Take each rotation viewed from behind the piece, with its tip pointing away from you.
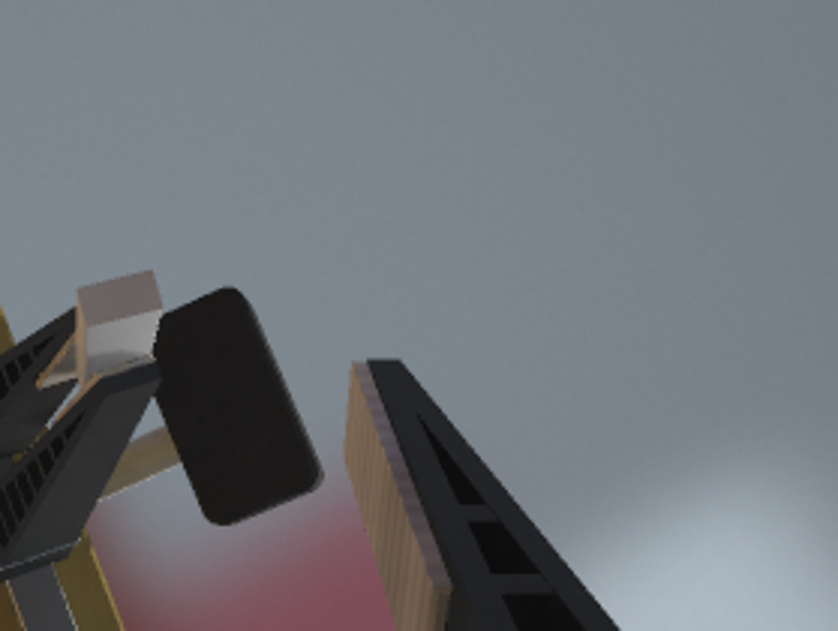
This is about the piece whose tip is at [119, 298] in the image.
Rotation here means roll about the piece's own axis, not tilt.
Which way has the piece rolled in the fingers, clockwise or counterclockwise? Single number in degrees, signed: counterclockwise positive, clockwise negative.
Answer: +6

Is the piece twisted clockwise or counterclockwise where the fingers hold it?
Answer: counterclockwise
